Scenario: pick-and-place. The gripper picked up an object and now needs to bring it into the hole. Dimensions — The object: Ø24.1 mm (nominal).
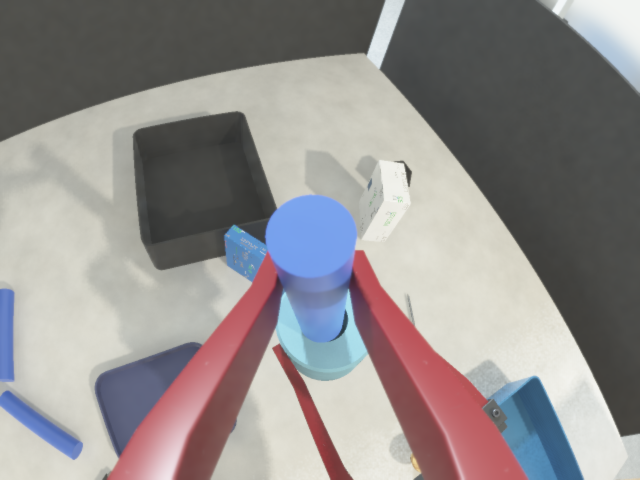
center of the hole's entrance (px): (325, 319)
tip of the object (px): (321, 321)
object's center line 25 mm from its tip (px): (319, 311)
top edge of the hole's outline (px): (325, 297)
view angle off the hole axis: 14°
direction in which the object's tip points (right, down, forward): [0.03, 0.41, 0.91]
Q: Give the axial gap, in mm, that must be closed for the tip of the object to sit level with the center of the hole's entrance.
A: Can't tell exactly when looking along the axis: probably 0 to 16 mm. A side view would settle it.
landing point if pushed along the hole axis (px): (321, 322)
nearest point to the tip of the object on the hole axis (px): (325, 318)
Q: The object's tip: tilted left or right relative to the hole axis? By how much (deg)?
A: 2° right
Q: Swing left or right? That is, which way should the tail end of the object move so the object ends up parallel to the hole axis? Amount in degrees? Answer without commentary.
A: 2° right
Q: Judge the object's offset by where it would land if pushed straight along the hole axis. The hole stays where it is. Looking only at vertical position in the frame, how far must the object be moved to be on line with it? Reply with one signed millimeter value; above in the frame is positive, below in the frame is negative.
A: +1.6 mm
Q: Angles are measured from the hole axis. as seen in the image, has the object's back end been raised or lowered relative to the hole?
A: it's been lowered.
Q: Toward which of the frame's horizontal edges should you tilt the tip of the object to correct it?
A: Toward the bottom edge
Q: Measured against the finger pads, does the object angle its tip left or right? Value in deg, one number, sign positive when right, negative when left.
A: 2
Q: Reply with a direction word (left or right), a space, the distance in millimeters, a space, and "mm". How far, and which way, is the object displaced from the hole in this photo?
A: left 2.3 mm
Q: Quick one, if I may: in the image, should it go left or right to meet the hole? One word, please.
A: right
